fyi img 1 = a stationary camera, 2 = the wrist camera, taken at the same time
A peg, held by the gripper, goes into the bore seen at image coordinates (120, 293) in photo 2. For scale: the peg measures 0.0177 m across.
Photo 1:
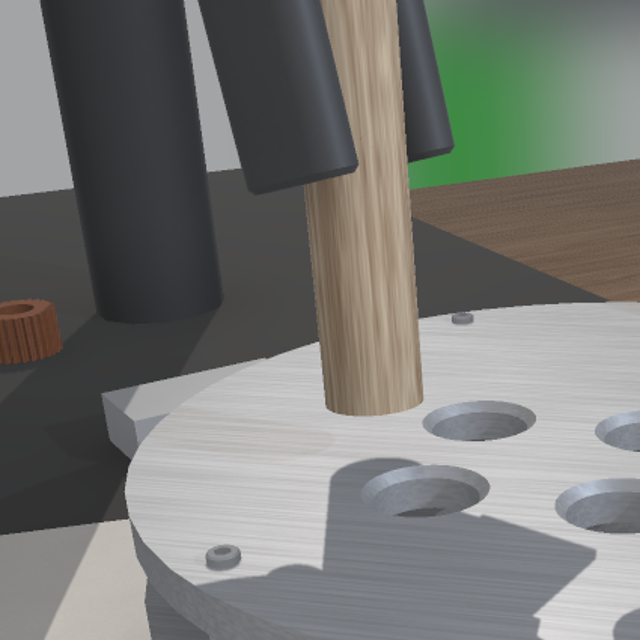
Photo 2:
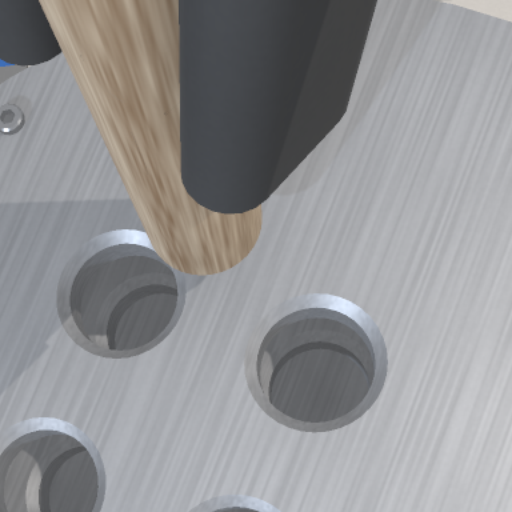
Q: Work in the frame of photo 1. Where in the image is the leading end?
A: x=374, y=401
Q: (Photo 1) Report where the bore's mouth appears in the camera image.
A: x=425, y=489
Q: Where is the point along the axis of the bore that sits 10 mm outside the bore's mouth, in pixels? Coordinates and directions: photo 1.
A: x=421, y=436
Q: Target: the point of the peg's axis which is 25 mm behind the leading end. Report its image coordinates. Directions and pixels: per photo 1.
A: x=363, y=262
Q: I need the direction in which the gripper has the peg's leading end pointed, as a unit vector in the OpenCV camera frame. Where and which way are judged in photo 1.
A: [0.05, 0.92, 0.38]
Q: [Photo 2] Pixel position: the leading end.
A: x=204, y=219
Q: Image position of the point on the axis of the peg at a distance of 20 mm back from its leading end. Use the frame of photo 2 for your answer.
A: x=187, y=158
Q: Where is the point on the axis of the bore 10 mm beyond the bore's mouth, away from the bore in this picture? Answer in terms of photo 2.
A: x=103, y=273
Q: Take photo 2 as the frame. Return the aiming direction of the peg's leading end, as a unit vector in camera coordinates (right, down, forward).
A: [0.11, 0.18, 0.98]
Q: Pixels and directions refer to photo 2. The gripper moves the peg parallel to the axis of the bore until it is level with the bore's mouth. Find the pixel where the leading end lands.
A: x=215, y=246
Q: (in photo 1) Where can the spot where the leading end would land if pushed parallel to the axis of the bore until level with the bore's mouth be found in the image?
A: x=379, y=458
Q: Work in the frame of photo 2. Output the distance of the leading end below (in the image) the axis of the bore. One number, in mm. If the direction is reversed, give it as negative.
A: -7
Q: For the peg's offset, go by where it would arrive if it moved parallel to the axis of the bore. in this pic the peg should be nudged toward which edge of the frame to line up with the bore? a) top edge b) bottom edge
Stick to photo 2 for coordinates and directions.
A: b
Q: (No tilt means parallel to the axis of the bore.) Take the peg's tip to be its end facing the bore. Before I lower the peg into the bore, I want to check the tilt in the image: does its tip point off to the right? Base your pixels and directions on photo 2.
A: No
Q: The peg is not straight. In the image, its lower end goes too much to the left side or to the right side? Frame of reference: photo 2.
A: left
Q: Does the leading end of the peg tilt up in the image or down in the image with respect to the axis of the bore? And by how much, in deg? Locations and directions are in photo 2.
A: 0°
